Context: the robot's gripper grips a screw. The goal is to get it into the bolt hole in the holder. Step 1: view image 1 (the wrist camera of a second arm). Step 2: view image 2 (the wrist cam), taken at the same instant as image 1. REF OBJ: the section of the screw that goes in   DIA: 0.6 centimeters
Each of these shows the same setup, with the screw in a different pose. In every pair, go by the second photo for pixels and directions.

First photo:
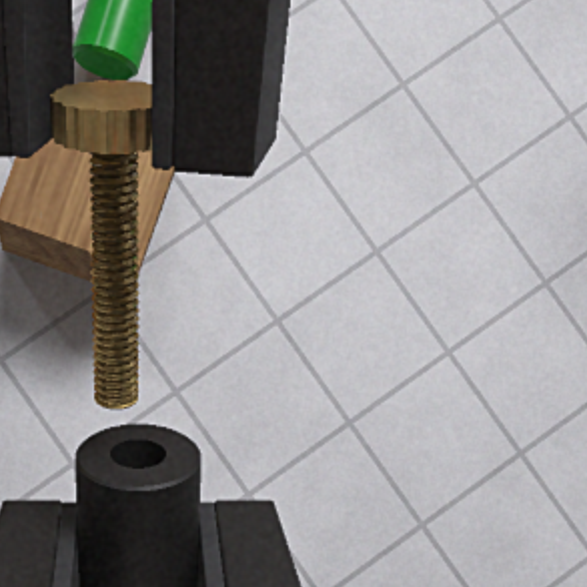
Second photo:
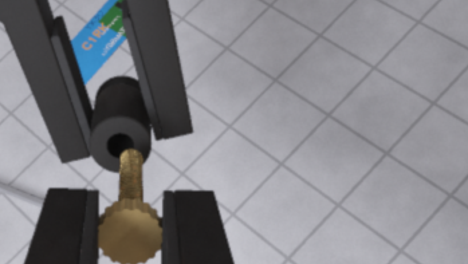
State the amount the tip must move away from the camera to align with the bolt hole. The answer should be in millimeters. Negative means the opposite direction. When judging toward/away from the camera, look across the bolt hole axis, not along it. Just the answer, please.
0
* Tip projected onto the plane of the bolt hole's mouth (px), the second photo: (131, 146)
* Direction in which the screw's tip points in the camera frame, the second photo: [-0.01, -0.44, 0.90]

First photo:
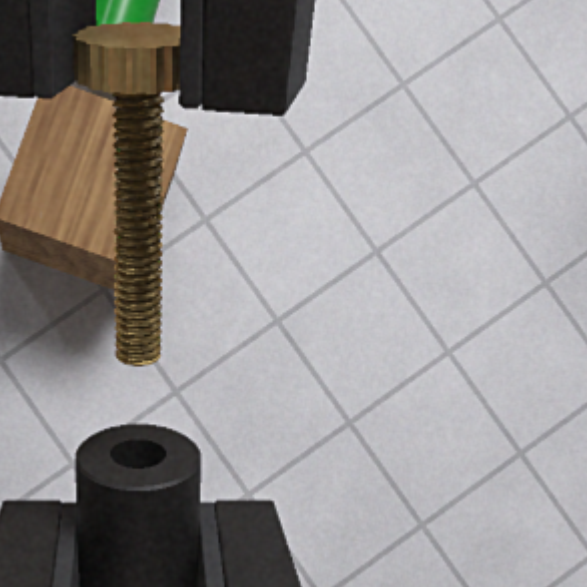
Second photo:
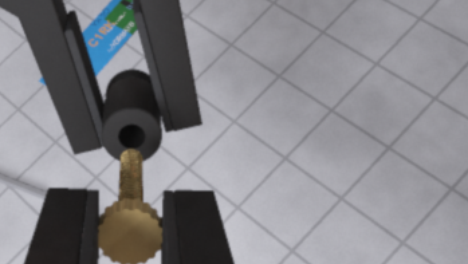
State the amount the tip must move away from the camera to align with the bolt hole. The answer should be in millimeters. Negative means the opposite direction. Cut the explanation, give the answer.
0
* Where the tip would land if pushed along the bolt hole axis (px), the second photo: (131, 136)
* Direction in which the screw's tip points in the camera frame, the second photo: [-0.01, -0.44, 0.90]
